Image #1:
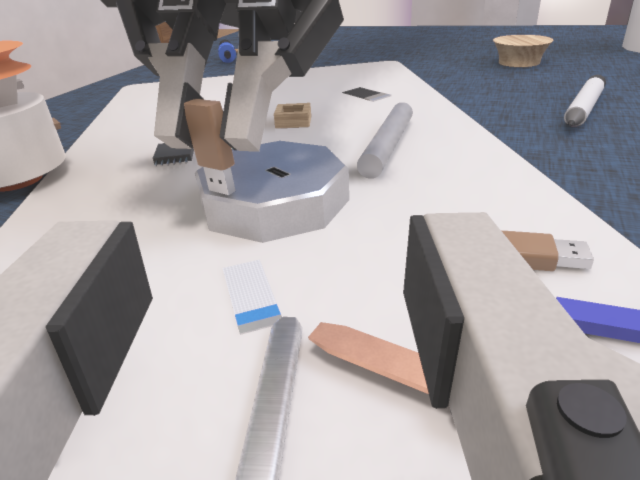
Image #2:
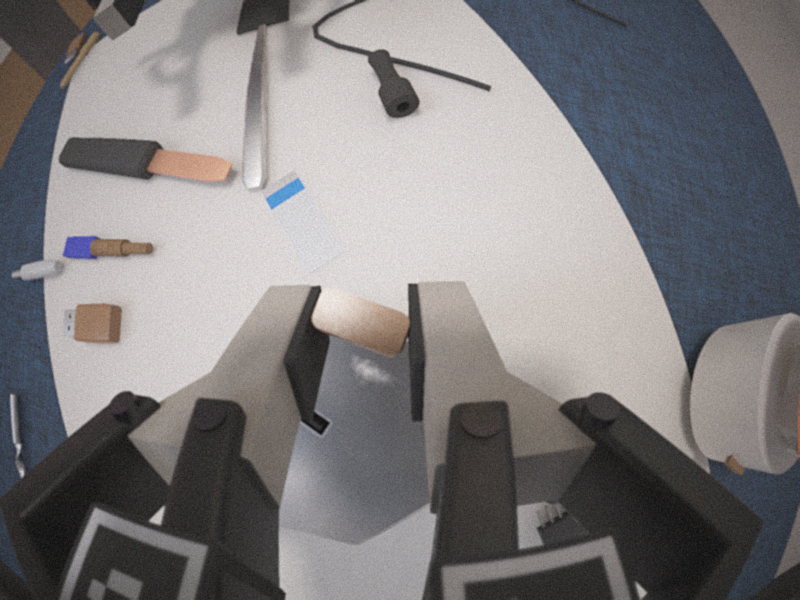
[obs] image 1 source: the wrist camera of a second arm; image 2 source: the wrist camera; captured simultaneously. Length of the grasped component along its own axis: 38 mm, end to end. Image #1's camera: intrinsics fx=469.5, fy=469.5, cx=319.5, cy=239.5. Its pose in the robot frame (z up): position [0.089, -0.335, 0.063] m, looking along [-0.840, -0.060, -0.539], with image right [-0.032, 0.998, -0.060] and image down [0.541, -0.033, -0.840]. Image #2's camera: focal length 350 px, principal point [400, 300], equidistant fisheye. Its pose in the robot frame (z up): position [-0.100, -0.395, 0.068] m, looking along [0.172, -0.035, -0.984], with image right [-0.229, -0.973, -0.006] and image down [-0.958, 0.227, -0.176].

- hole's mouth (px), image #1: [277, 172]
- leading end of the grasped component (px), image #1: [222, 191]
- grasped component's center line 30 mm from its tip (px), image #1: [206, 122]
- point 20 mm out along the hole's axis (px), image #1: [272, 130]
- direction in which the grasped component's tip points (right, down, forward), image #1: [0.10, 0.85, 0.52]
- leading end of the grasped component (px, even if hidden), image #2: [370, 335]
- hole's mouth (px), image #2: [307, 416]
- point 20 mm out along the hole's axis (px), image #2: [284, 429]
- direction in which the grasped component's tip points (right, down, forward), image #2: [-0.04, 0.16, 0.99]
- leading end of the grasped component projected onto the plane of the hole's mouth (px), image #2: [370, 335]
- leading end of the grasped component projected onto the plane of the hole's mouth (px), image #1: [222, 191]
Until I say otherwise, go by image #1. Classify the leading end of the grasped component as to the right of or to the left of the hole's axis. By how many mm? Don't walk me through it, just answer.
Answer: left, 25.4 mm
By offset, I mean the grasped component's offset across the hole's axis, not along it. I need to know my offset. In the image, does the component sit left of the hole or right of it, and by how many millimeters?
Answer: Left of it, 25.4 mm
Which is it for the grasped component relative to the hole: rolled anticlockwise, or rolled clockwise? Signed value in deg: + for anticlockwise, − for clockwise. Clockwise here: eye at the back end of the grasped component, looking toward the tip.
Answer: +14
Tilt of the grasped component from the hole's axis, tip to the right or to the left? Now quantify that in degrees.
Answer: right, 2°
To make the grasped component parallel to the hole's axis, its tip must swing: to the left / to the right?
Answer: left
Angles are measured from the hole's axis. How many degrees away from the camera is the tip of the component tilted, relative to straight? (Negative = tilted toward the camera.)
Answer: -2°
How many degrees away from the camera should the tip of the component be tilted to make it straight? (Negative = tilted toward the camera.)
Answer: 2°
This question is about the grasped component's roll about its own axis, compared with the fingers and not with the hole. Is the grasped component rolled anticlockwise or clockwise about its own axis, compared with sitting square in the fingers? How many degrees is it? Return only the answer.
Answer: clockwise, 21°
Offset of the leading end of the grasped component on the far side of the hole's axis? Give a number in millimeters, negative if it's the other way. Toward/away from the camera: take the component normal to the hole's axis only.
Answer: -12.8
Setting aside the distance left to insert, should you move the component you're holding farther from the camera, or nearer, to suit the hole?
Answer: Farther
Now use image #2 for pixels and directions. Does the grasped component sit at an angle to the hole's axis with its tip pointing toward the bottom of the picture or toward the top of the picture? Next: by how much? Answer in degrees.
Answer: up, 1°
